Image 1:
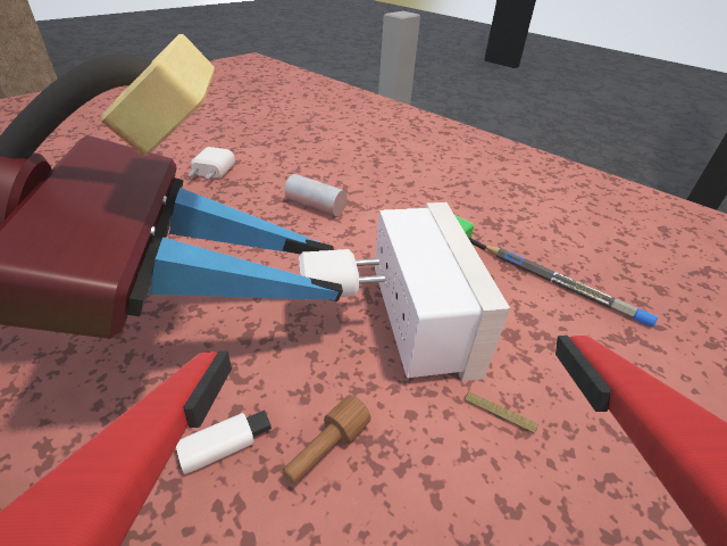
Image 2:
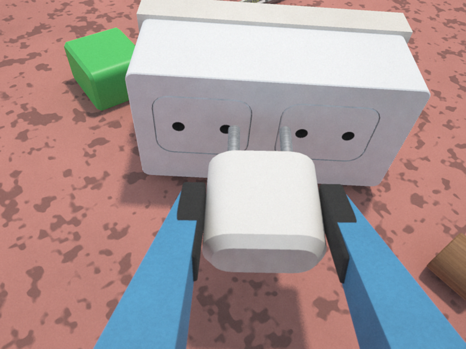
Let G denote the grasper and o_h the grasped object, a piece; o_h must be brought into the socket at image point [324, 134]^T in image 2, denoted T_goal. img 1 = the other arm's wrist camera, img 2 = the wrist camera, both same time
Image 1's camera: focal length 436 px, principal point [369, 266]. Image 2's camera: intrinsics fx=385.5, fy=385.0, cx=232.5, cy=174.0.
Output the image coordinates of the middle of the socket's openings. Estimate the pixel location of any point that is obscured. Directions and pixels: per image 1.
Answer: [400, 305]
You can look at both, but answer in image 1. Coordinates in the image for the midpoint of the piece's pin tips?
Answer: [381, 269]
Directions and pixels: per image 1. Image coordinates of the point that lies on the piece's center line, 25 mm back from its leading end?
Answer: [344, 272]
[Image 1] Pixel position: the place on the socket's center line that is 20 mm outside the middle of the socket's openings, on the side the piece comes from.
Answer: [369, 308]
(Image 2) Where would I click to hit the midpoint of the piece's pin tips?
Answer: [259, 129]
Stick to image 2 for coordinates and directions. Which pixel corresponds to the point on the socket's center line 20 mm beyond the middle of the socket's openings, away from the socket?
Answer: [331, 173]
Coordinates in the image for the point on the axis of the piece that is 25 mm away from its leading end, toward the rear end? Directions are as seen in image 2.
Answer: [261, 181]
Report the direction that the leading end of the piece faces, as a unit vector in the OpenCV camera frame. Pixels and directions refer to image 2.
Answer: [0.02, -0.77, 0.63]
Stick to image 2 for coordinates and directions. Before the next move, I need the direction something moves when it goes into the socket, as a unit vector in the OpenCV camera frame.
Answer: [0.02, -0.77, 0.63]
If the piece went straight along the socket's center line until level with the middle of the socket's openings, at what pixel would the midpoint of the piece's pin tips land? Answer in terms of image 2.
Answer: [259, 116]
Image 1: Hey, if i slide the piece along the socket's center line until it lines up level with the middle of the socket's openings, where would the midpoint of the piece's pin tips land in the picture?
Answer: [391, 269]
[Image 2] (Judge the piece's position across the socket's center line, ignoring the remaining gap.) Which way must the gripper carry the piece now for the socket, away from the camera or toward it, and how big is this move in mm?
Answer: Away from the camera, 14 mm.
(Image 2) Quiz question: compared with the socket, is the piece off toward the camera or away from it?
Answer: Toward it
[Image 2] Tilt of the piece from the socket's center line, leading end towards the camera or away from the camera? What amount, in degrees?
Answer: 0°
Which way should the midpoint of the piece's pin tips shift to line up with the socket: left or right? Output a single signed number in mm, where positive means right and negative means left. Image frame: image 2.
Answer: 25
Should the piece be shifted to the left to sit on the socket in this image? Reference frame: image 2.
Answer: No
